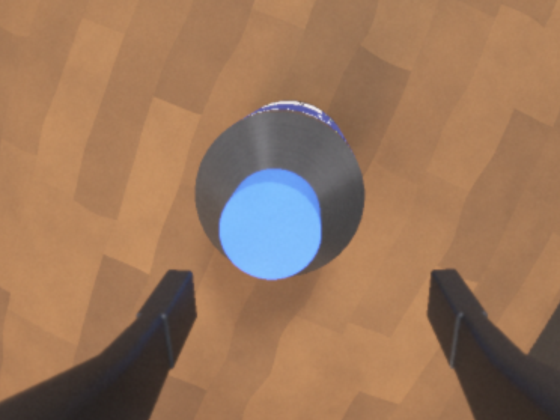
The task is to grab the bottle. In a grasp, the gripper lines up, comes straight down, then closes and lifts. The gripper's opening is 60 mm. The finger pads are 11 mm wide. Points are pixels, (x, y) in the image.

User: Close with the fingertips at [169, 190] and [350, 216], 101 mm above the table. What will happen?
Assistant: It's held firmly, and lifts cleanly.
